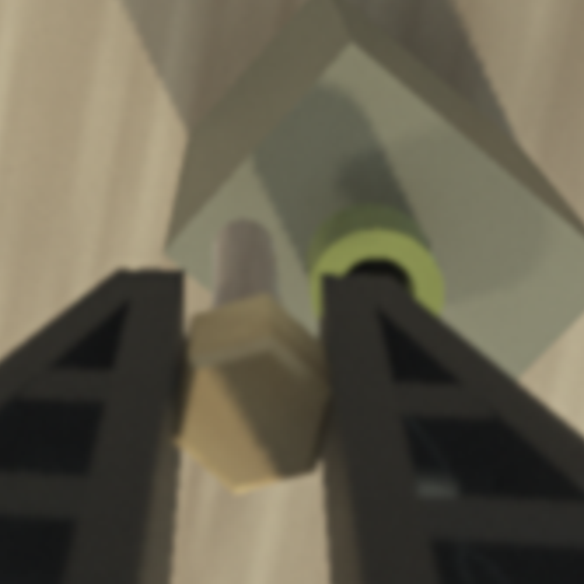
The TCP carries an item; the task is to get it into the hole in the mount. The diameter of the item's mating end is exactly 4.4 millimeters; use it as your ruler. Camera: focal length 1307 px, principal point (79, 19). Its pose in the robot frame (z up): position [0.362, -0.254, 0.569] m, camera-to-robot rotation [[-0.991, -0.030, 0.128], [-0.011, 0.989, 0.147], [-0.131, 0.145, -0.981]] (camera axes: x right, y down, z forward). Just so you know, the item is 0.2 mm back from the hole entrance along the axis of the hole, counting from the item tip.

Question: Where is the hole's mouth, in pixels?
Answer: (376, 293)
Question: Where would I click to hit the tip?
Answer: (243, 246)
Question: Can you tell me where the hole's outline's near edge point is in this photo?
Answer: (372, 256)
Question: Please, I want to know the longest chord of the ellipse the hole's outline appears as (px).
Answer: 78 px
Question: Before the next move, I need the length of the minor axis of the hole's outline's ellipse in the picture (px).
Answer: 73 px
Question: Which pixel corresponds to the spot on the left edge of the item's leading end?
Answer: (220, 248)
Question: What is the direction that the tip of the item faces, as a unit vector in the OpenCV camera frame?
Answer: [0.11, -0.12, 0.99]
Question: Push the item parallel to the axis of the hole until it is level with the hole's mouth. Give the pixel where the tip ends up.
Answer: (243, 245)
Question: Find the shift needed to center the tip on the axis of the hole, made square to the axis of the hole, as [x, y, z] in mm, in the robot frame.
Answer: [-9.8, 3.1, 0.0]
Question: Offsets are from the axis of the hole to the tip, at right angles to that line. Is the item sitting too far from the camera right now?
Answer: No
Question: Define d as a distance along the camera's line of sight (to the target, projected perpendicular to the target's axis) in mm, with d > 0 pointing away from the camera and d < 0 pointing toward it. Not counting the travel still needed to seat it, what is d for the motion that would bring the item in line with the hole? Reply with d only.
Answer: 5
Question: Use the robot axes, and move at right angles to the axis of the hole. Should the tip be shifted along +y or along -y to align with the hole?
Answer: +y
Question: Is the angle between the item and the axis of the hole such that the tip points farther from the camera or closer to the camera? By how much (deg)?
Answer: farther, 1.3°
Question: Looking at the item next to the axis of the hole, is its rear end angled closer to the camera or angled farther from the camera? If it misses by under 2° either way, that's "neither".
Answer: neither
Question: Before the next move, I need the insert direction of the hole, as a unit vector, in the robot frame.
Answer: [0.00, 0.00, -1.00]
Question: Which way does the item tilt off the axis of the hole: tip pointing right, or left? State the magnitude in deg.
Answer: left, 1.5°
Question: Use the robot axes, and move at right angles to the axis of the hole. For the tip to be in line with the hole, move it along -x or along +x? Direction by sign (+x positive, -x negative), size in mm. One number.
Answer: -10
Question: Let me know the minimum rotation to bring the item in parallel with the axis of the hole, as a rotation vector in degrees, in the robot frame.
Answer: [-2, 1, 0]
